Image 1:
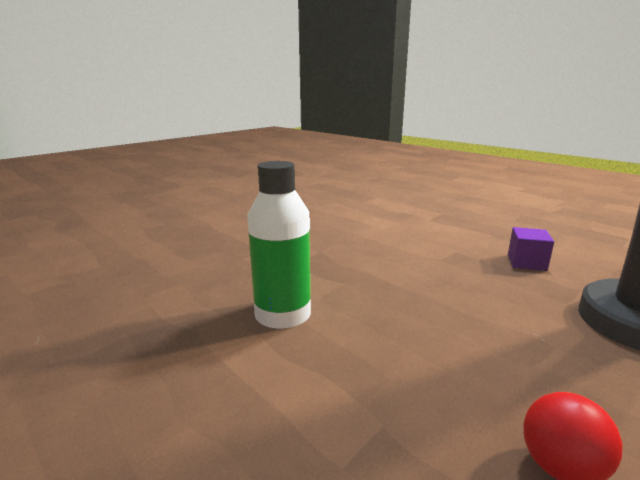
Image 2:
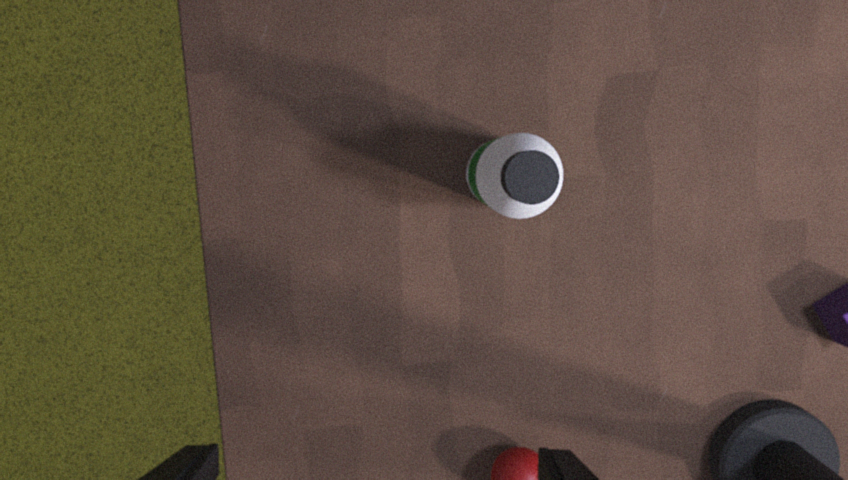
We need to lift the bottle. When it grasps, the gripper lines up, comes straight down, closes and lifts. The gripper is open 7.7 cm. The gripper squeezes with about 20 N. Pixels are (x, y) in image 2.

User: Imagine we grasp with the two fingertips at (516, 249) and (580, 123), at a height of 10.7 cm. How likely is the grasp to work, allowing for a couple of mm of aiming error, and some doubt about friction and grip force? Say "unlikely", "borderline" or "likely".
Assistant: unlikely
